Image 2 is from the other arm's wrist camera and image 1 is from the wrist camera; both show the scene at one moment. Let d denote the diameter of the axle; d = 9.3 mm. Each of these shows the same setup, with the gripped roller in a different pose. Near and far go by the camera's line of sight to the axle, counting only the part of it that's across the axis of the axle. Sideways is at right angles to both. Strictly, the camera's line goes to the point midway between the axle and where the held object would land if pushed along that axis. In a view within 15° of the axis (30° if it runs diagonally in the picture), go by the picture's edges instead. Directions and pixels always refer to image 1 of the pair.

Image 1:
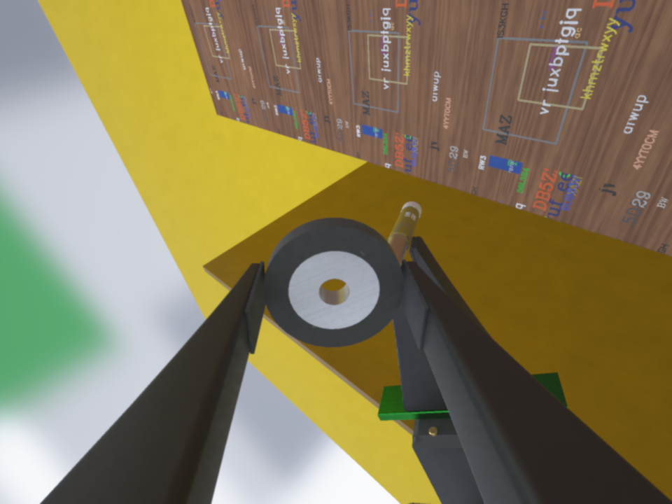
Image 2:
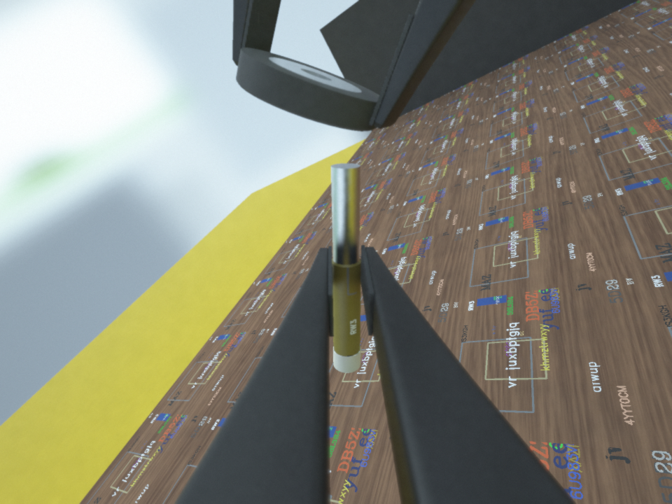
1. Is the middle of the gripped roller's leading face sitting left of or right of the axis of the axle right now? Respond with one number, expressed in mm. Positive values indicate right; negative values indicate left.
-17

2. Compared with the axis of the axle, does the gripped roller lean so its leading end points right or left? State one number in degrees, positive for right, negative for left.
-19

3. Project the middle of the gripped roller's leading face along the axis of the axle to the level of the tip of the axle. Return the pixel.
x=347, y=256

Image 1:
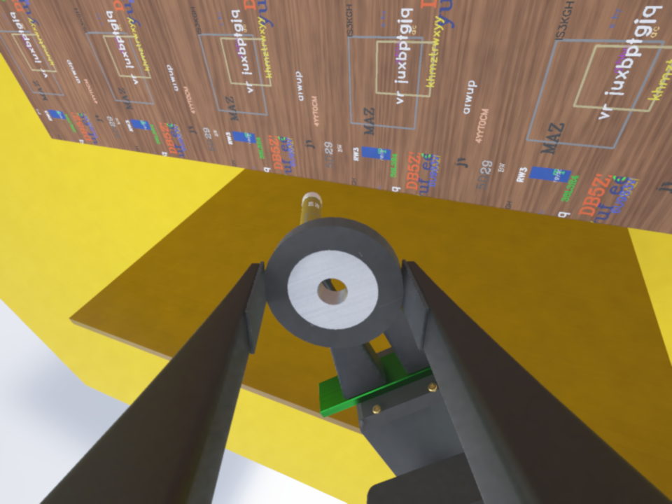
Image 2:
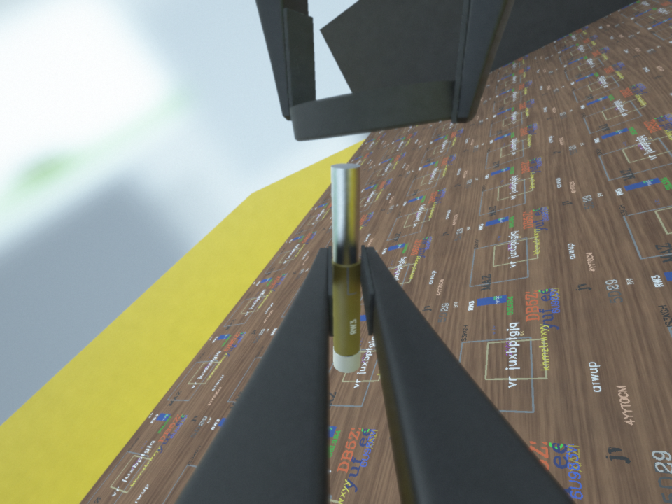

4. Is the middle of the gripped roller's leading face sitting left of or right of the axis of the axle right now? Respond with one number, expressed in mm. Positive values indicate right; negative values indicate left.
9

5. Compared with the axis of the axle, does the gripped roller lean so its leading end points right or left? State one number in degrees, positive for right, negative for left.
8

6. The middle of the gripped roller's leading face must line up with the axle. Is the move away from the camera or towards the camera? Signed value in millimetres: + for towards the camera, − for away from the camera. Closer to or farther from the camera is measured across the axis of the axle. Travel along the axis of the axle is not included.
0

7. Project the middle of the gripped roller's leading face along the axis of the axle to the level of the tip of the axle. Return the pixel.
x=333, y=264

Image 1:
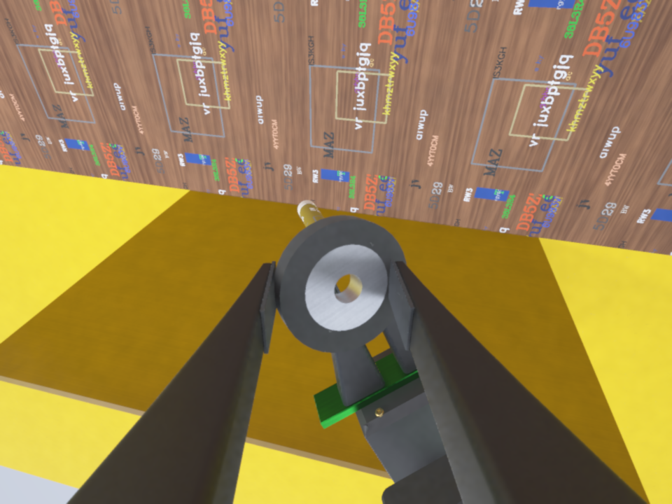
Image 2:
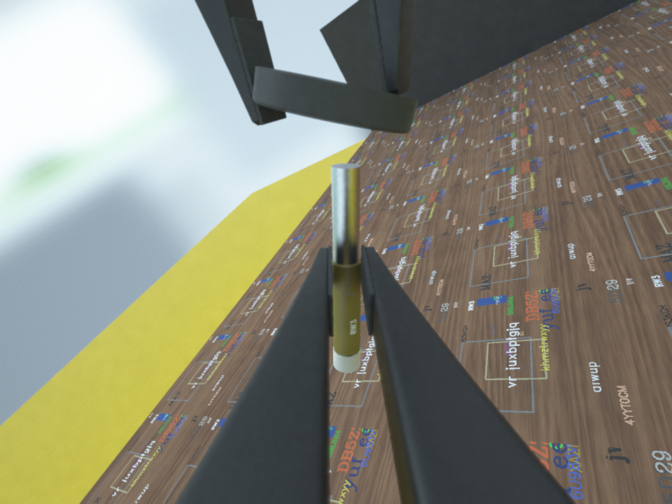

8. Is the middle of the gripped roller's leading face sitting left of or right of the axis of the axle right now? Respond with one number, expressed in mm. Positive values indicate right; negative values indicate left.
-4

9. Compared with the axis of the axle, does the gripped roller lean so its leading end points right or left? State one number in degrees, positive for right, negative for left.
-12

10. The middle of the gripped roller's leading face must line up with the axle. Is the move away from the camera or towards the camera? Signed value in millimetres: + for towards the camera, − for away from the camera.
1

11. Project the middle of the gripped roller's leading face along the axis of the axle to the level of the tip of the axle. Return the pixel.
x=329, y=264

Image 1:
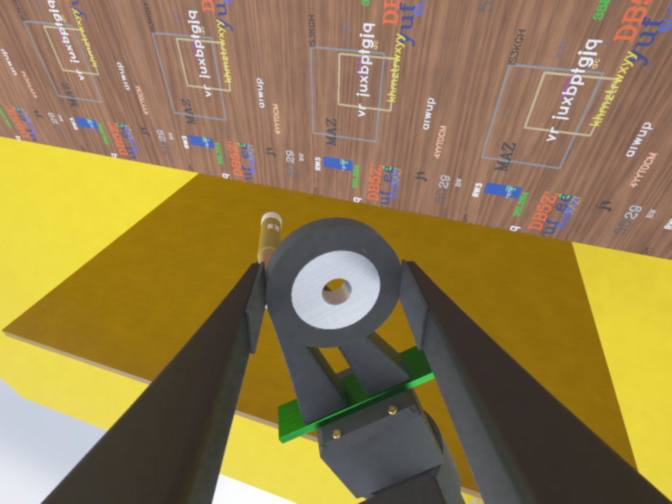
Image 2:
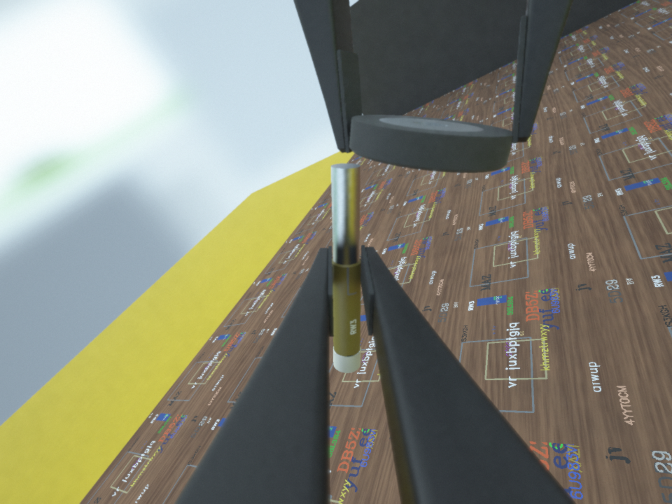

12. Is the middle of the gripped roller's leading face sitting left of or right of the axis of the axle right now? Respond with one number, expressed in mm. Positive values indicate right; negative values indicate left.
23

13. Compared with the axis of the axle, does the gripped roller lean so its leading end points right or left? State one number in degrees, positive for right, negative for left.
-5

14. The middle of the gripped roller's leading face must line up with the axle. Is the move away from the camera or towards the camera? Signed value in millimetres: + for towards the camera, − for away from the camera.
-7

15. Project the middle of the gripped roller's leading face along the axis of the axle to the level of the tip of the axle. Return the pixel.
x=329, y=274

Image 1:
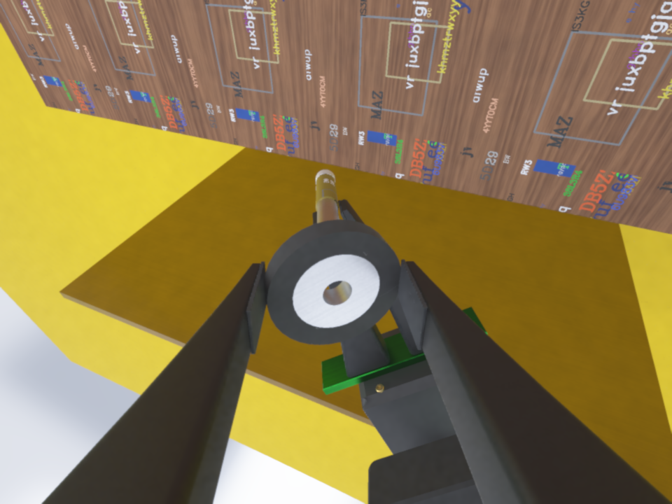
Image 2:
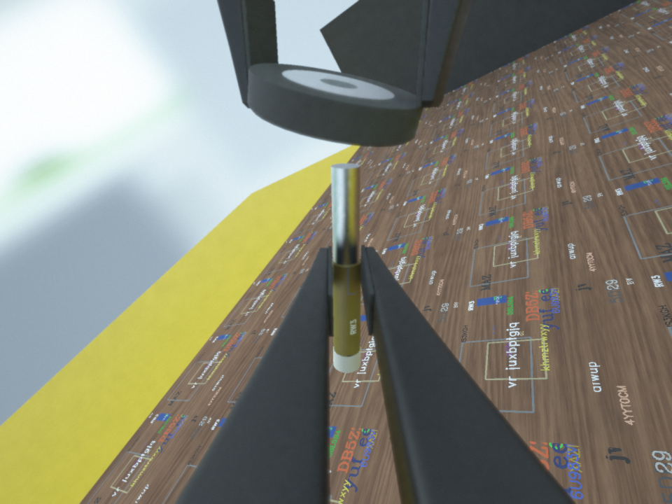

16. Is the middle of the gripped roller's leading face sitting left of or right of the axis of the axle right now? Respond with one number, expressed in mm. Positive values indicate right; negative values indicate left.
-1

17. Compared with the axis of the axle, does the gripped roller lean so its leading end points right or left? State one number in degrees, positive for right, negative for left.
-14

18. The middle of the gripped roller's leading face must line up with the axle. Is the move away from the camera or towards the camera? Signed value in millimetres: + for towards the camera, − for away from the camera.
9

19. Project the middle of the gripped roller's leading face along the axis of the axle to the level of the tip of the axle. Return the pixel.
x=328, y=258

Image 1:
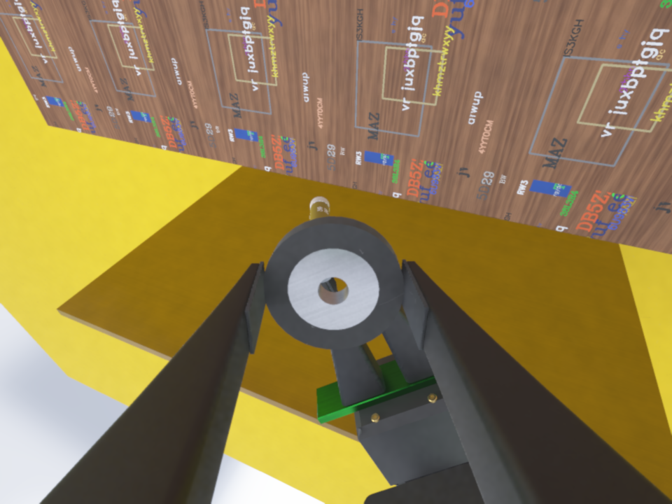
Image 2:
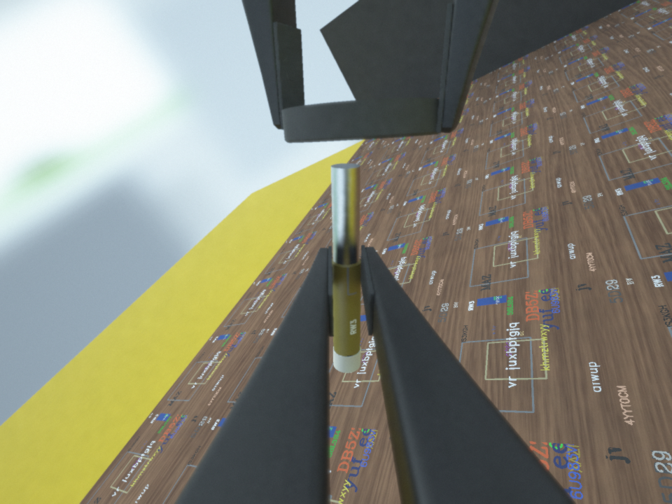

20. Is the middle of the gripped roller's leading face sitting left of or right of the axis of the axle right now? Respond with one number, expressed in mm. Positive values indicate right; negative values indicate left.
5

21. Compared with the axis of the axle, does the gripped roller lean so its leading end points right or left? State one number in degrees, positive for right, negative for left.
4

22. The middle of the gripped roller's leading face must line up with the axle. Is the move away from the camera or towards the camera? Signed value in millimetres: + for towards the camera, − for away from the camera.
-1

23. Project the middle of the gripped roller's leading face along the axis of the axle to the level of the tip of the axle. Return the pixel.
x=333, y=268
